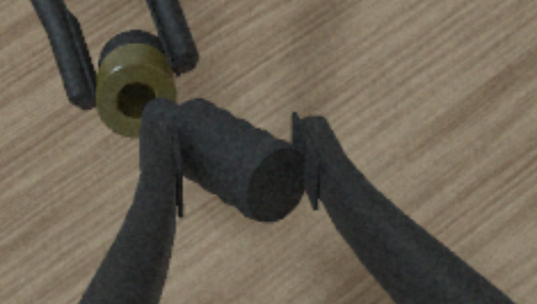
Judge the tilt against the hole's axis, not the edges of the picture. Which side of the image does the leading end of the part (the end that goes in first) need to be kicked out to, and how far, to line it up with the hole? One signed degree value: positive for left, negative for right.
-29.9°
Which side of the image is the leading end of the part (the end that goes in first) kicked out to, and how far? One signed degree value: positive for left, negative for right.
29.9°
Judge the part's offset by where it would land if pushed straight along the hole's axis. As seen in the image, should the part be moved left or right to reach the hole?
Left
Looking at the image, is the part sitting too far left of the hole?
No
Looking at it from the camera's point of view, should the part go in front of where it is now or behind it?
behind
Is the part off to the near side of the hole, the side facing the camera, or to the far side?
near
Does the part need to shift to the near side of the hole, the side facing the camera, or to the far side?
far
